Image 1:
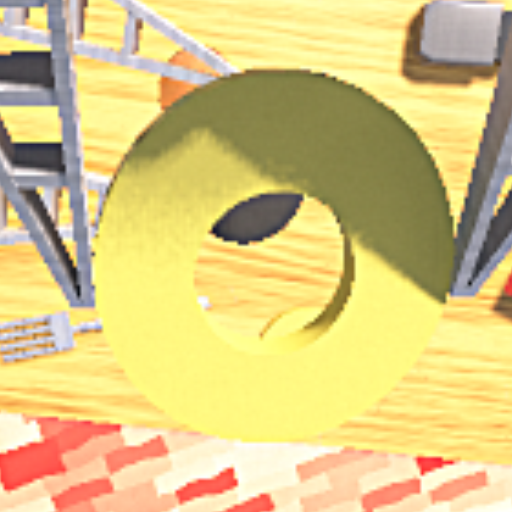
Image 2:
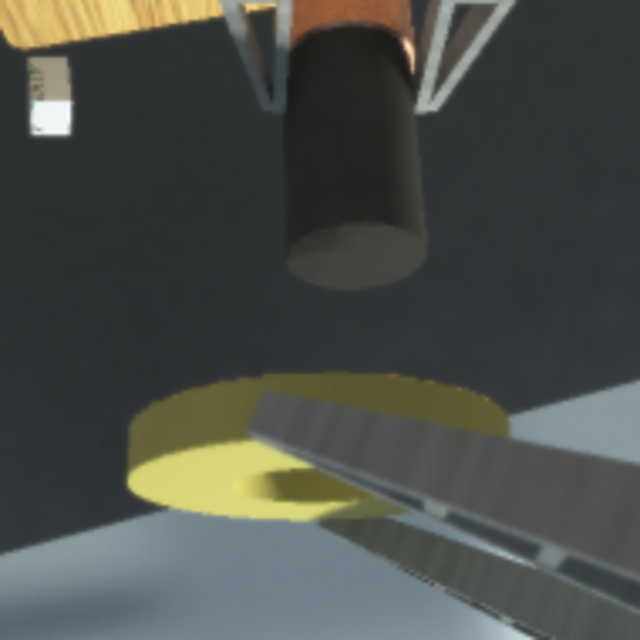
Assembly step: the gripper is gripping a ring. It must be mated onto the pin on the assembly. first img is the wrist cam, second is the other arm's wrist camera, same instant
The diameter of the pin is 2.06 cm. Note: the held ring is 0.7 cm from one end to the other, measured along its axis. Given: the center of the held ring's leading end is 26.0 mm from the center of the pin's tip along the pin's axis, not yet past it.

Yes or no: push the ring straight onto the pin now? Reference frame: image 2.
No. Move the ring 6.7 mm right and 1.3 mm toward the camera. Then slide it straight on.
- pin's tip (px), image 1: [246, 180]
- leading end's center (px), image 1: [267, 263]
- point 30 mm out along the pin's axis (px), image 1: [268, 221]
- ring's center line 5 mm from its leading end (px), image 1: [272, 272]
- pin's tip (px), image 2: [355, 258]
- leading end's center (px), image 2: [315, 433]
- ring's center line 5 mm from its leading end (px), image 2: [316, 469]
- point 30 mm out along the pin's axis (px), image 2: [366, 458]
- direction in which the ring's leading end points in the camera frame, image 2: [0.00, -0.93, 0.37]
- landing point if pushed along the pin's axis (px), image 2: [310, 265]
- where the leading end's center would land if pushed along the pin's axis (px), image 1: [248, 223]
